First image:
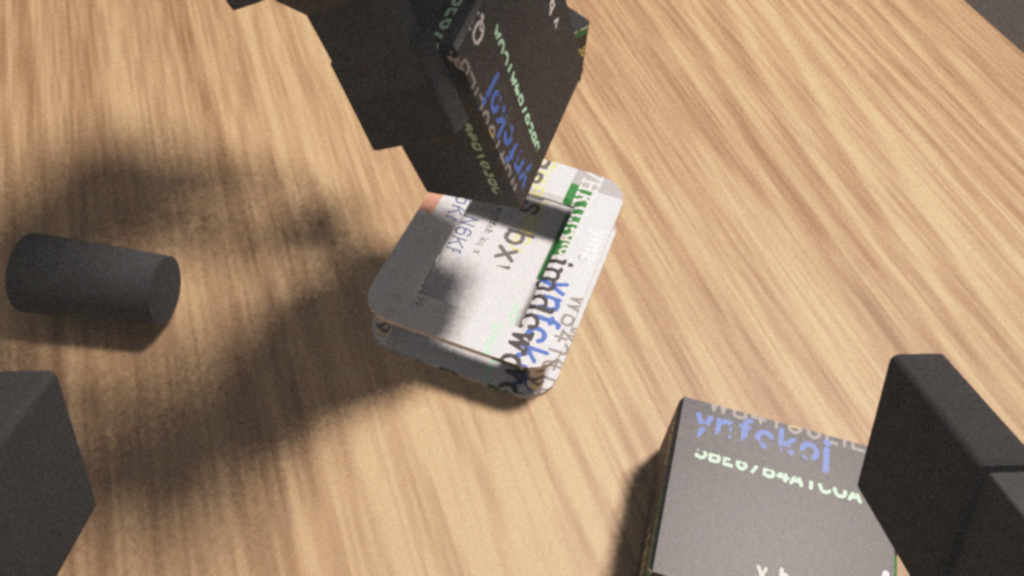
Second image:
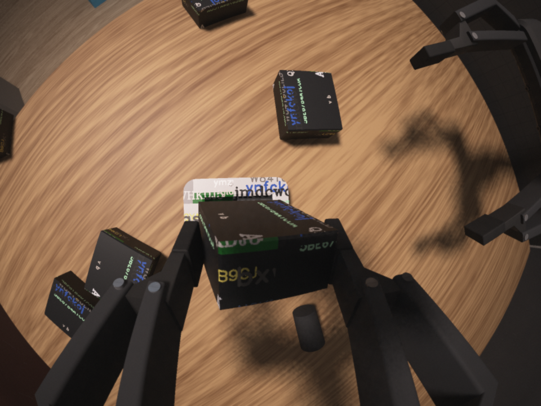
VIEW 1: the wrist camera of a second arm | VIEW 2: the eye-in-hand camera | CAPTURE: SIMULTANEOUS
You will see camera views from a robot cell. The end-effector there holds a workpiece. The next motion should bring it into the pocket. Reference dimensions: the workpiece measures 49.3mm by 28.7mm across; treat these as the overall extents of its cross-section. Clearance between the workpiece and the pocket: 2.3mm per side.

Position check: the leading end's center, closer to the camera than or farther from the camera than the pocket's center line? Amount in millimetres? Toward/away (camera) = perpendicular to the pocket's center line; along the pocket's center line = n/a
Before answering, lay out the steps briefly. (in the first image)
Leading end at [507, 132], pocket at [500, 245]
Gap along the axis ≈ 45.1 mm
Pushed straight in, it lands at [500, 238]
Its miss has a component of 7.2 px farther from the camera
Scale that way ≈ 2.35 px/mm
Offset = 7.2 / 2.35 = 3.1 mm
Answer: Farther, 3.1 mm

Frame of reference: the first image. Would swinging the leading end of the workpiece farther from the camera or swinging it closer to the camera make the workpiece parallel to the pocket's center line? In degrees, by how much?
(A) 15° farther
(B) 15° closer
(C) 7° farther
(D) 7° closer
D

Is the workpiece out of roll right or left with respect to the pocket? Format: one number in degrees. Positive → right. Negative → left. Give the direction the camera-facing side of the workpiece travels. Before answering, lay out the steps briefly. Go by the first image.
Across its leading end, its midline runs from [465, 126] to [551, 138]
Matched to the pocket, that would run from [465, 127] to [552, 136]
So it's rolled about 2° left
Answer: -2
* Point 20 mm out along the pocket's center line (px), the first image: [503, 202]
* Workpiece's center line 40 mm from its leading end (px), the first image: [465, 22]
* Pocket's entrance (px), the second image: [239, 217]
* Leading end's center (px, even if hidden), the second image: [240, 223]
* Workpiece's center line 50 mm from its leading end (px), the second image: [275, 262]
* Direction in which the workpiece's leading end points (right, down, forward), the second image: [-0.40, -0.23, 0.89]
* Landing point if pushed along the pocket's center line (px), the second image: [236, 219]

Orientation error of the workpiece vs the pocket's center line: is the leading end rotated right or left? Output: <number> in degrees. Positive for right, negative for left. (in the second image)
-13

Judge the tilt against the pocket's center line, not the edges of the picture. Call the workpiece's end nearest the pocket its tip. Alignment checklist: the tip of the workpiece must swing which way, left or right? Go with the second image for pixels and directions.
right
